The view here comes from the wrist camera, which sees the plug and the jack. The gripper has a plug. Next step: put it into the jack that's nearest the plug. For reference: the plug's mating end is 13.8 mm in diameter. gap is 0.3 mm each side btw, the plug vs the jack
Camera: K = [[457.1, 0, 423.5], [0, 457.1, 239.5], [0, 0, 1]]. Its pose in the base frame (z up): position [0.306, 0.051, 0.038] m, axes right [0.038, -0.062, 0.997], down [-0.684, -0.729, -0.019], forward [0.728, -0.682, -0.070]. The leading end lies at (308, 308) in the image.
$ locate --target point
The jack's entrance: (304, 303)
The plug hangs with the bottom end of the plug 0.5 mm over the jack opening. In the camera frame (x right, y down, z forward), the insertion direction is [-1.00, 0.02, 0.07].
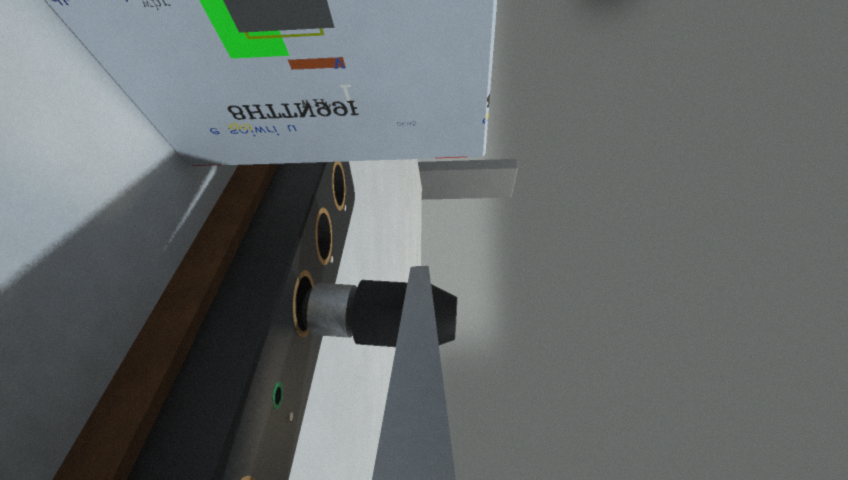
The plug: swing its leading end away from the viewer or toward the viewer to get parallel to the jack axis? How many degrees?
1° toward
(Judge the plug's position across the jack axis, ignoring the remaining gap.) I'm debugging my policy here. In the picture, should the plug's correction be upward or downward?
Upward
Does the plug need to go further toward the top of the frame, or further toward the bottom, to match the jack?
Further toward the top
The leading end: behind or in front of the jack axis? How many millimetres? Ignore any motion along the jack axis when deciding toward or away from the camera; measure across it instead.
2 mm behind
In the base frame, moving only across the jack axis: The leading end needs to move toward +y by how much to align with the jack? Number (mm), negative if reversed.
+2
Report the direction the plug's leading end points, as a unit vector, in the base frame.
[0.07, 0.03, -1.00]
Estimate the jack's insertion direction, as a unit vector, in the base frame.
[0.00, 0.00, -1.00]
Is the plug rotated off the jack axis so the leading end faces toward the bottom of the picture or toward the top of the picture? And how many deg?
4° up
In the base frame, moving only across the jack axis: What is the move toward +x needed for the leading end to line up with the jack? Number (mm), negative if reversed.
0
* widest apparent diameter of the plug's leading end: 37 px
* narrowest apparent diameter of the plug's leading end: 12 px
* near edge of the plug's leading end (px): (302, 308)
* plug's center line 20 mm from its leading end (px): (382, 313)
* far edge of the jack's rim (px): (313, 303)
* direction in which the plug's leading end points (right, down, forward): [-0.99, -0.05, 0.10]
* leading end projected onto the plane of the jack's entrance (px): (306, 308)
